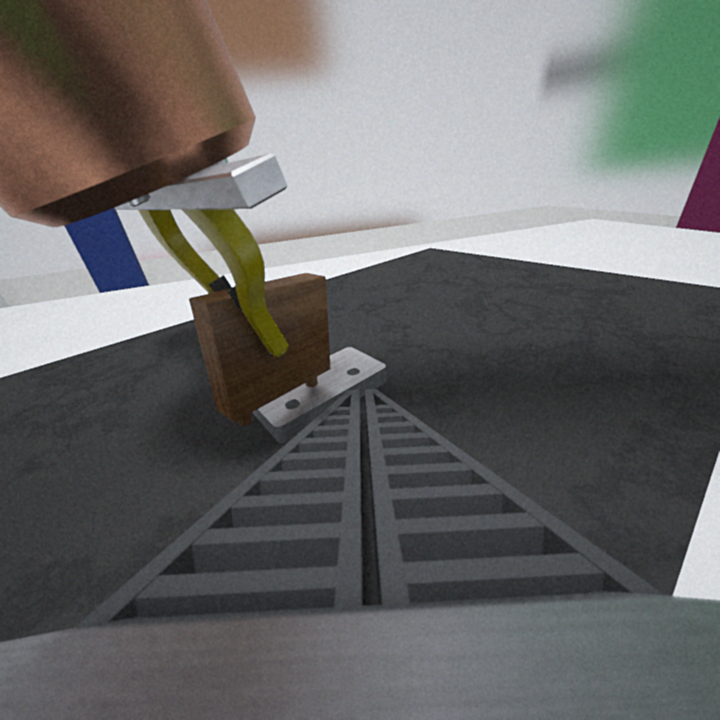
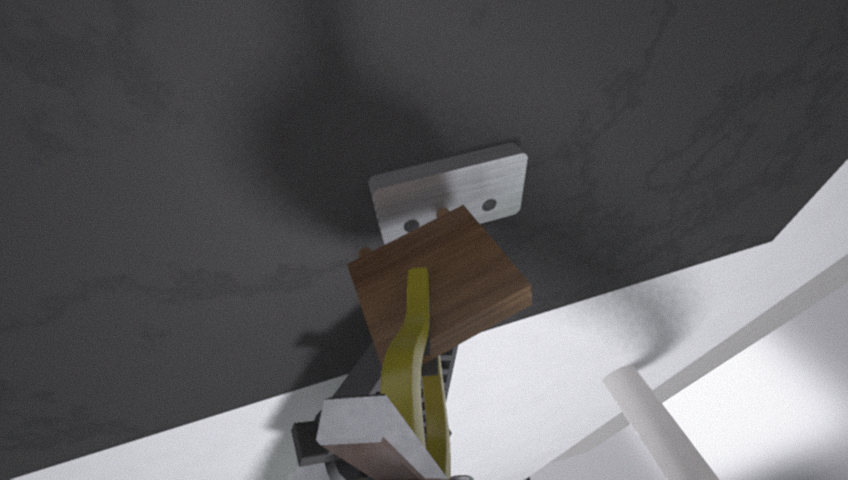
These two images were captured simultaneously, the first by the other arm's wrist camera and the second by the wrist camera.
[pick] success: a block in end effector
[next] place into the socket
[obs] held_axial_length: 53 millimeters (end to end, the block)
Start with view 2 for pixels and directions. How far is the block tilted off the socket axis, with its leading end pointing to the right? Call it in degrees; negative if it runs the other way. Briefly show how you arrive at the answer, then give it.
Leading end at (403, 231)
50 mm back along its center line: (457, 326)
If it were straight, that would be at (442, 331)
The difference has a component of 16.0 px to the right
At about 3.1 px/mm, that's 16.0 / 3.1 = 5.2 mm
Its rear end leans asin(5.2 / 50) = 6° that way, so its leading end points to the left
Final answer: -6

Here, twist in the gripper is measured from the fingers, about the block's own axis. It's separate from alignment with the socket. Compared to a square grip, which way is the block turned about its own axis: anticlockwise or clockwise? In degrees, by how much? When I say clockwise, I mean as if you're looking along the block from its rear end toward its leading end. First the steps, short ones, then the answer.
Across its leading end, its midline runs from (358, 254) to (447, 209)
Square in the fingers, that would run from (357, 252) to (448, 212)
So it's rolled about 5° anticlockwise
Final answer: anticlockwise, 5°

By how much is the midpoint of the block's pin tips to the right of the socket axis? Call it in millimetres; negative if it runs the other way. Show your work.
Leading end at (403, 231), socket at (451, 215)
Gap along the axis ≈ 3.3 mm
Pushed straight in, it lands at (402, 227)
Its miss has a component of 49.2 px to the left
Scale that way ≈ 2.29 px/mm
Offset = 49.2 / 2.29 = 21.5 mm
Final answer: -21.5

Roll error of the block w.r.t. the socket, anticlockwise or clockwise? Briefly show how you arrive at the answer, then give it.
Across its leading end, its midline runs from (358, 254) to (447, 209)
Matched to the socket, that would run from (355, 248) to (449, 216)
So it's rolled about 11° anticlockwise
Final answer: anticlockwise
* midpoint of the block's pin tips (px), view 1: (281, 401)
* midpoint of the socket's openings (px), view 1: (324, 386)
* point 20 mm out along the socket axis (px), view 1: (318, 351)
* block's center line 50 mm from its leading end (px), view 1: (266, 293)
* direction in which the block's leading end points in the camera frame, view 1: [0.00, 0.90, 0.44]
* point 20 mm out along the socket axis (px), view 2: (468, 245)
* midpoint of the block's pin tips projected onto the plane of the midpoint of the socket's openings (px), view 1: (283, 407)
